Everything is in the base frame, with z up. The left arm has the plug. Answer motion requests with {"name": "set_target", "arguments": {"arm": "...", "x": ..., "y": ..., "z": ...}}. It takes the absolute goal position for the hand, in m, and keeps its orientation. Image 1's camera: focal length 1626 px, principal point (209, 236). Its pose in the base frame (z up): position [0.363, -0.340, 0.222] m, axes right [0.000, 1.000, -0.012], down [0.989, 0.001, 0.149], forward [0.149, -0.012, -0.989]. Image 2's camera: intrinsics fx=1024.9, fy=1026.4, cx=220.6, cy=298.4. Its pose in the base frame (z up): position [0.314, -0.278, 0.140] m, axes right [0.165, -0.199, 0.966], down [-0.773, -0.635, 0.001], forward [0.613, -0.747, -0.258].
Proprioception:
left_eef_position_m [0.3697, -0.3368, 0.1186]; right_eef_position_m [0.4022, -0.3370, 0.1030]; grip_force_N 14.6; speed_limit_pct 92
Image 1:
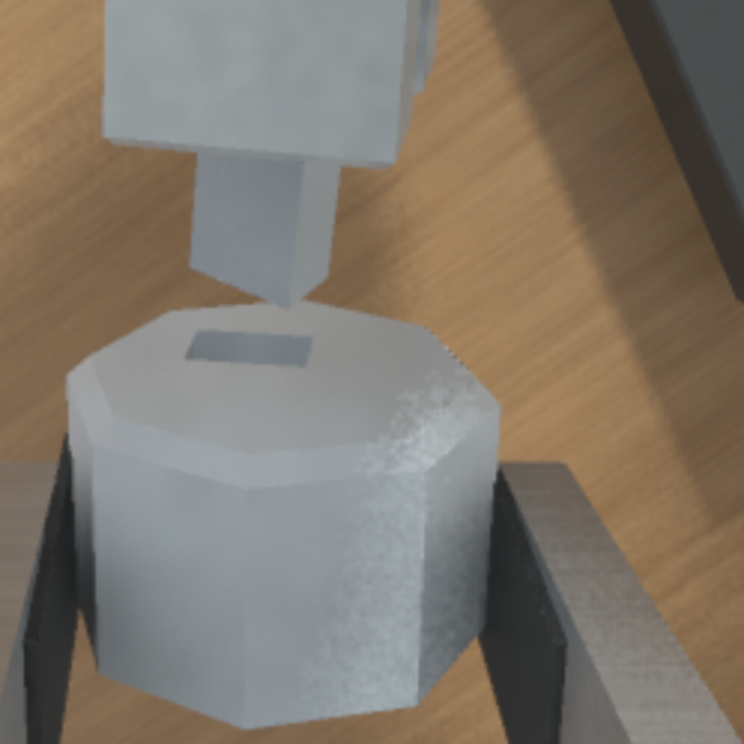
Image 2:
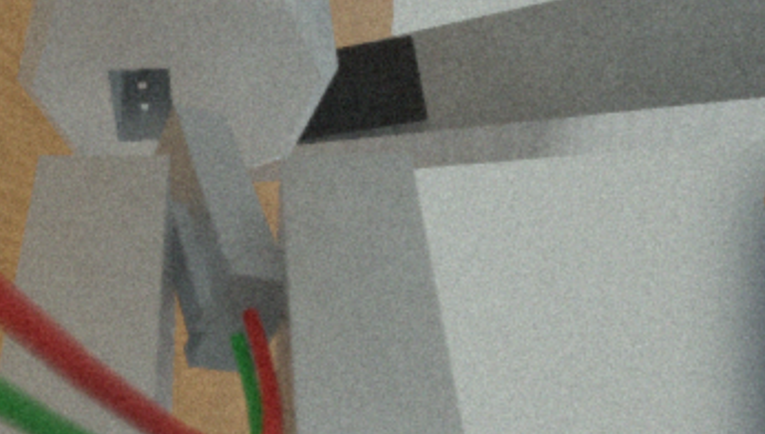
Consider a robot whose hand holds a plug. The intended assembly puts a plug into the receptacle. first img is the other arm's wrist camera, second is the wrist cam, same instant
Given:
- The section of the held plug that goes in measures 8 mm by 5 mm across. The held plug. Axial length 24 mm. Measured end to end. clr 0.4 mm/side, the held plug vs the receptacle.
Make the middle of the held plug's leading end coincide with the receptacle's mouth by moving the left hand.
{"name": "set_target", "arguments": {"arm": "left", "x": 0.3759, "y": -0.3373, "z": 0.1131}}
